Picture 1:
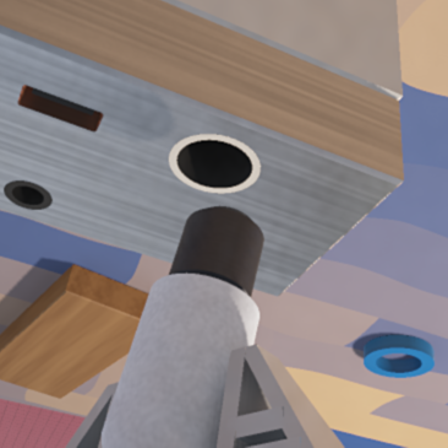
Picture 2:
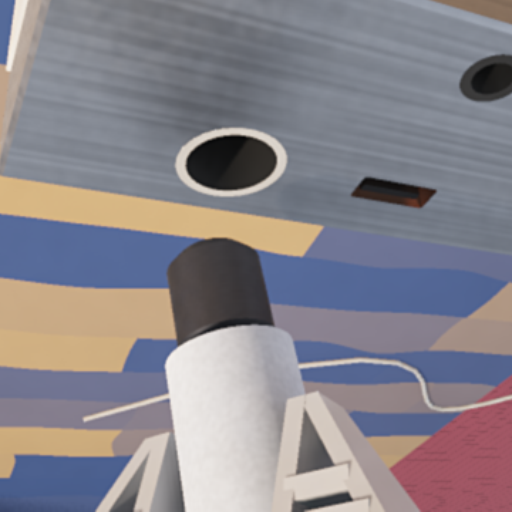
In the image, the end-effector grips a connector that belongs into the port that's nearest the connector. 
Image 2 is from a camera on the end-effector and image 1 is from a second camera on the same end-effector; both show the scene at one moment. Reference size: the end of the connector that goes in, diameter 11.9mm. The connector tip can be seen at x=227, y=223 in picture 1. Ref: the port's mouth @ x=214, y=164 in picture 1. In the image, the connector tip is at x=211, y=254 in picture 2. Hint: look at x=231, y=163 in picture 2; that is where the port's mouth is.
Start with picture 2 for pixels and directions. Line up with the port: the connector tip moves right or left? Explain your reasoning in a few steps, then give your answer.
Tip at x=211, y=254, port at x=231, y=163
Gap along the axis ≈ 12.8 mm
Pushed straight in, it lands at x=206, y=175
Its miss has a component of 25.6 px left
Scale that way ≈ 7.35 px/mm
Offset = 25.6 / 7.35 = 3.5 mm
So: Right

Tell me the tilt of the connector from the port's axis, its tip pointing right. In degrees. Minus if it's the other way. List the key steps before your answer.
Tip at x=211, y=254
30 mm back along its center line: x=255, y=491
If it were straight, that would be at x=224, y=494
The difference has a component of 31.2 px right
At about 9.36 px/mm, that's 31.2 / 9.36 = 3.3 mm
Its rear end leans asin(3.3 / 30) = 6° that way, so its tip points left
So: -6

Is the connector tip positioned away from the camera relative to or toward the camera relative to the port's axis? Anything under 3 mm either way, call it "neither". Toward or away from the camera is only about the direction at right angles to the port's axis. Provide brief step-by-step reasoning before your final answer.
Picture 2: tip at x=211, y=254, port at x=231, y=163
Picture 1: tip at x=227, y=223, port at x=214, y=164
Let g be the gap along the axis, d the offset away from picture 2's camera, and s the offset to the right in picture 2
s ≈ -3.5 mm
In picture 2 it looks 11.5 mm out along the axis: 0.79 g + 0.61 d + 0.01 s = 11.5
In picture 1 it looks 8.3 mm out along the axis: 0.78 g - 0.62 d + 0.06 s = 8.3
Solving: g = 12.8 mm, d = 2.4 mm
So: neither

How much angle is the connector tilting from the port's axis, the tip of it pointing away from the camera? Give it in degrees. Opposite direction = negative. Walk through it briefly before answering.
If it were straight, the connector would be seen about 59° from end-on
It's seen about 60° from end-on
Its rear end leans 60 - 59 = 1° away from the camera, so its tip points toward the camera
So: -1
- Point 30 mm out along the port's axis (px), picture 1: x=187, y=335
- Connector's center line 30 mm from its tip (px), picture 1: x=172, y=420
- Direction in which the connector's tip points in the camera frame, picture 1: [0.20, -0.73, 0.66]
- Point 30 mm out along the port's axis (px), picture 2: x=248, y=370
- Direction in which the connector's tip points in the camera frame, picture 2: [-0.23, -0.80, 0.56]
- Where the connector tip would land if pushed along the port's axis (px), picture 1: x=236, y=157

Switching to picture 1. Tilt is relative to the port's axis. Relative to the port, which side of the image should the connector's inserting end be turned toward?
Left

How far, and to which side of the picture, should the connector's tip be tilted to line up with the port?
6° to the left

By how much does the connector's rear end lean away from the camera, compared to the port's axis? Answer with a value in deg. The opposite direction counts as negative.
-1
